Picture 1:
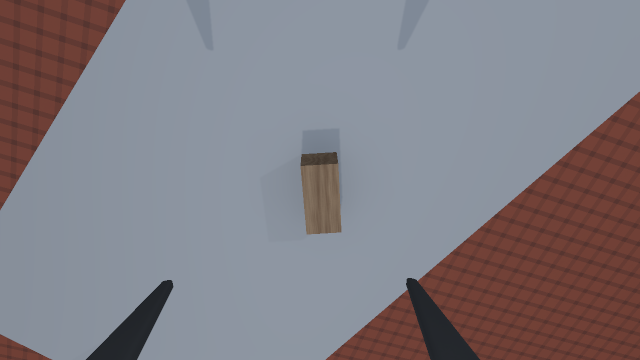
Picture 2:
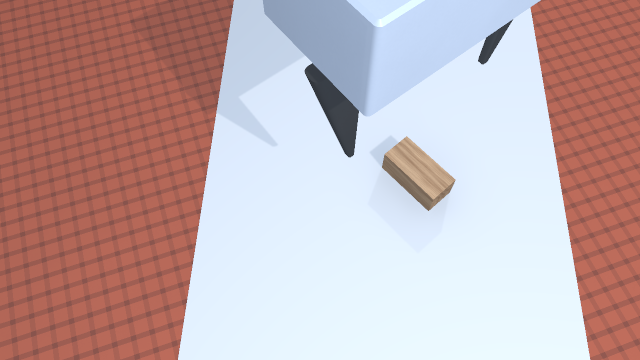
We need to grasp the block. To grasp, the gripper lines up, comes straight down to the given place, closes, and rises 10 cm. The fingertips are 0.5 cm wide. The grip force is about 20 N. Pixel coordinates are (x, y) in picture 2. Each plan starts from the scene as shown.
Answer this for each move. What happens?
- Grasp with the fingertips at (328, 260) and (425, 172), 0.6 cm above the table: A finger hits the block on the way in.
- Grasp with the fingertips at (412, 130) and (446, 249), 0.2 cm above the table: It slips out as the fingers close.
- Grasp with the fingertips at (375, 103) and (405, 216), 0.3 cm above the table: A finger catches its edge, and pushes it aside.
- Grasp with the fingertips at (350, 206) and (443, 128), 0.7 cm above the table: It's held firmly, and lifts cleanly.
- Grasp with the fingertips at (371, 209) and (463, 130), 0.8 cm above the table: It's held firmly, and lifts cleanly.
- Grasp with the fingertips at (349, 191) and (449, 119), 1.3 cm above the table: It's held firmly, and lifts cleanly.
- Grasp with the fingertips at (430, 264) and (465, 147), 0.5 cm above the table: A finger catches its edge, and pushes it aside.
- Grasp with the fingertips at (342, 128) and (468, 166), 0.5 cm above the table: A finger catches its edge, and pushes it aside.
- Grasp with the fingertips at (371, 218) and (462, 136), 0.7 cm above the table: It's held firmly, and lifts cleanly.
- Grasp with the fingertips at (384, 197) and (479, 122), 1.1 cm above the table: It's held firmly, and lifts cleanly.
